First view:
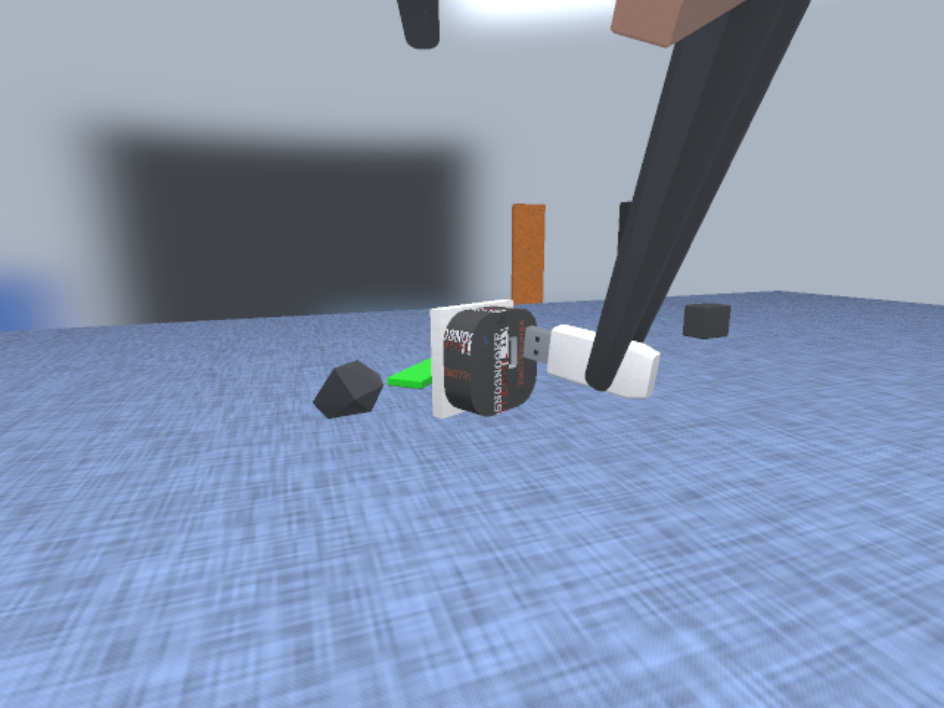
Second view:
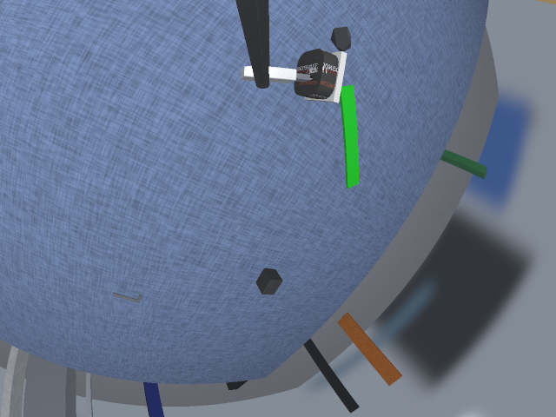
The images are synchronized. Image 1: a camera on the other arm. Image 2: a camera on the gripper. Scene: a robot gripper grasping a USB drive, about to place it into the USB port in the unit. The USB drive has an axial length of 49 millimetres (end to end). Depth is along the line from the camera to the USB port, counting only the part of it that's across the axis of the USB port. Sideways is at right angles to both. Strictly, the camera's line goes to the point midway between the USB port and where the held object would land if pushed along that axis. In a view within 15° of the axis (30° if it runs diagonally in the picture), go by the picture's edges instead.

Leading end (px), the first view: (527, 341)
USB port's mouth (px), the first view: (512, 352)
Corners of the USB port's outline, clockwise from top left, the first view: (509, 337), (517, 336), (516, 366), (508, 368)
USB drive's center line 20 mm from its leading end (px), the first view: (573, 354)
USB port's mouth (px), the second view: (309, 76)
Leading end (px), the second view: (306, 78)
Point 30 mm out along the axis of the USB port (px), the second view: (274, 68)
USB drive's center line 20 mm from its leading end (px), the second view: (282, 75)
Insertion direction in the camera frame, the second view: [0.89, -0.06, 0.44]
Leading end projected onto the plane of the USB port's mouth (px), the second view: (311, 79)
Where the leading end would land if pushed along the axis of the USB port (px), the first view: (517, 339)

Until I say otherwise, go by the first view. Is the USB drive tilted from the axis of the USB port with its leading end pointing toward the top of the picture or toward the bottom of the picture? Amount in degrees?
6 degrees up

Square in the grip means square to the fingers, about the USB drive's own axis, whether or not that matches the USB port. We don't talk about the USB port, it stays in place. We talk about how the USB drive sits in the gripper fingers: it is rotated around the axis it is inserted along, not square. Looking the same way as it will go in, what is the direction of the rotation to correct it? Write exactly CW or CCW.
CCW

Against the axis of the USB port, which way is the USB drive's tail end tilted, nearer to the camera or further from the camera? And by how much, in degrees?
8 degrees further

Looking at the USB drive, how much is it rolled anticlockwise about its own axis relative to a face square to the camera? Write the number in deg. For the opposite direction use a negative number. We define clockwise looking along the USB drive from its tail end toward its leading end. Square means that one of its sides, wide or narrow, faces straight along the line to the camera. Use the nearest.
+20

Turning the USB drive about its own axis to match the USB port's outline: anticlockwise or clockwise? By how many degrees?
3 degrees clockwise

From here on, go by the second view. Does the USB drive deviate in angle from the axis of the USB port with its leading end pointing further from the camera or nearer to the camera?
Nearer
